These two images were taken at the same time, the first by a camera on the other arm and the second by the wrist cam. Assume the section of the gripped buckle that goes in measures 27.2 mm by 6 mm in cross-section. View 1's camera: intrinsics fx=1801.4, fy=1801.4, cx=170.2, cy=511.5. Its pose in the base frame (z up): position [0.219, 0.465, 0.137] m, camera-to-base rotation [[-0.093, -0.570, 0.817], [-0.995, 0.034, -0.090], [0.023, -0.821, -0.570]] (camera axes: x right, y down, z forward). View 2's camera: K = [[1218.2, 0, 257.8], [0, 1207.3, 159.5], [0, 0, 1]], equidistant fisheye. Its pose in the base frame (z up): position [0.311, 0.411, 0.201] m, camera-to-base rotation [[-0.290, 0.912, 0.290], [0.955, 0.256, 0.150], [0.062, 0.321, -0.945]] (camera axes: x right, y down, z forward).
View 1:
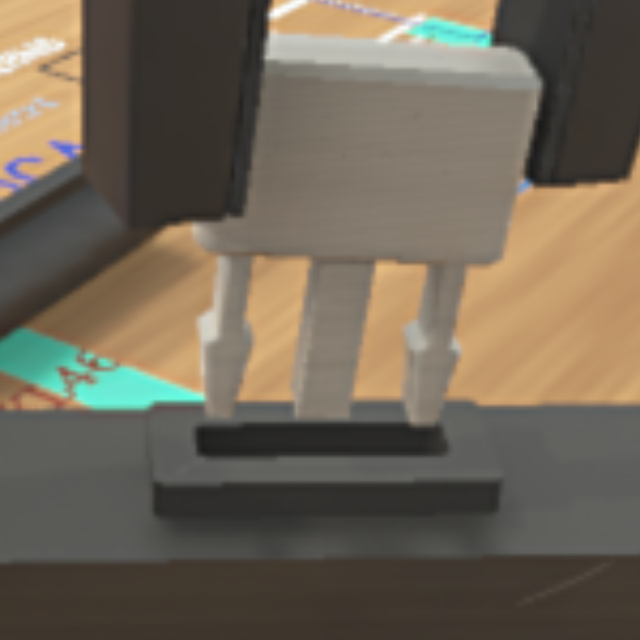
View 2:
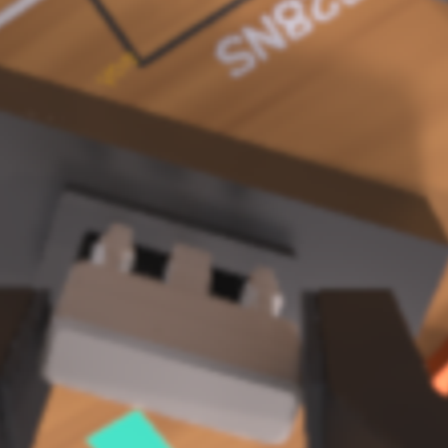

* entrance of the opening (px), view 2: (166, 274)
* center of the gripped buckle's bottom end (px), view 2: (188, 264)
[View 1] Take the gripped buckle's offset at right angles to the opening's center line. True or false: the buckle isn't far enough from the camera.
True
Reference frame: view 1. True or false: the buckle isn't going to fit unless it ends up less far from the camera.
False
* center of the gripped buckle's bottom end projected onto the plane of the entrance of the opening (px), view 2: (187, 243)
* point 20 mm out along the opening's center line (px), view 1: (334, 279)
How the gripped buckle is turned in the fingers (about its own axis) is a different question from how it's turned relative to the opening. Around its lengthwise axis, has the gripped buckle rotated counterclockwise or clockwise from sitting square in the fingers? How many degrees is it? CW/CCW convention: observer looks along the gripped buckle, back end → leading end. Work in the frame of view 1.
clockwise, 18 degrees
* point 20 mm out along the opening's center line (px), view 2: (165, 332)
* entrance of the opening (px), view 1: (321, 439)
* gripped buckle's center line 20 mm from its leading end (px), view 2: (180, 320)
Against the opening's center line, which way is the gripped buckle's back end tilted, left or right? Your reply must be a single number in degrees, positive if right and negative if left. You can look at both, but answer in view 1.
+4
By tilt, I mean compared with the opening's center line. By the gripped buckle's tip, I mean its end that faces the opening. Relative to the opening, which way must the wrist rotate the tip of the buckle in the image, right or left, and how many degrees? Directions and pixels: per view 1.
Right, 4 degrees
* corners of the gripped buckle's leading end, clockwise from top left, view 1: (201, 386), (425, 395), (436, 425), (207, 416)
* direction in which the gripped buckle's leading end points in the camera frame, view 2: [0.00, -0.29, 0.96]
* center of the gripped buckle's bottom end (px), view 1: (318, 405)
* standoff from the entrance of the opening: 8.1 mm
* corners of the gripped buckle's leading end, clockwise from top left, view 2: (113, 222), (273, 270), (261, 305), (102, 259)
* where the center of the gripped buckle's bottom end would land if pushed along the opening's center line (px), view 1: (313, 468)
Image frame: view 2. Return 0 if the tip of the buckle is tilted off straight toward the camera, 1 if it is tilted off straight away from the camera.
1
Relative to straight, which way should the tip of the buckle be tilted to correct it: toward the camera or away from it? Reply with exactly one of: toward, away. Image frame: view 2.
toward
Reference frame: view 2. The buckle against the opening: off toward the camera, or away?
toward the camera
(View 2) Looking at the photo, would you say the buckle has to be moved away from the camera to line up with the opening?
Yes
